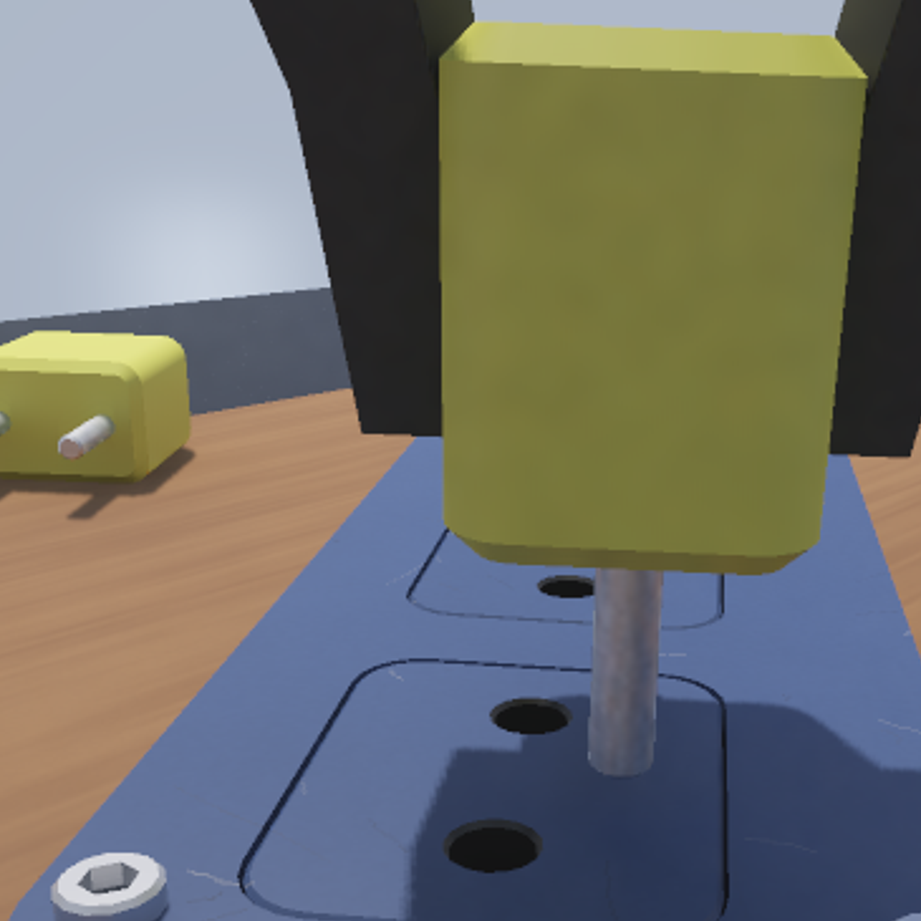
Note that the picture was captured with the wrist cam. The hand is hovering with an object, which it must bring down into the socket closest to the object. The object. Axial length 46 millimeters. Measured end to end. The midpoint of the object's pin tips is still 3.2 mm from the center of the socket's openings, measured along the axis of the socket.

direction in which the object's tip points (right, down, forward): [-0.04, 0.93, 0.38]
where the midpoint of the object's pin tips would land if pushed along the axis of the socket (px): (621, 741)
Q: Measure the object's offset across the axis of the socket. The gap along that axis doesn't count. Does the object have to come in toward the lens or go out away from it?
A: in
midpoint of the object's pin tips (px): (623, 703)
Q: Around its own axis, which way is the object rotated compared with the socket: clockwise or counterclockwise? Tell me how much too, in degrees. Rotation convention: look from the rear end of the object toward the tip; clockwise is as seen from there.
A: counterclockwise, 3 deg
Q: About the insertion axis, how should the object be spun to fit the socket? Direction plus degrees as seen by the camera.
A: CW 3°
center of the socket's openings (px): (514, 774)
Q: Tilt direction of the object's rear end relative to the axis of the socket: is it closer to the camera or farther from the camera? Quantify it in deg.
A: closer, 1 deg
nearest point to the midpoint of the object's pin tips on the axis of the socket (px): (514, 733)
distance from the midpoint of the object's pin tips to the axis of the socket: 10 mm
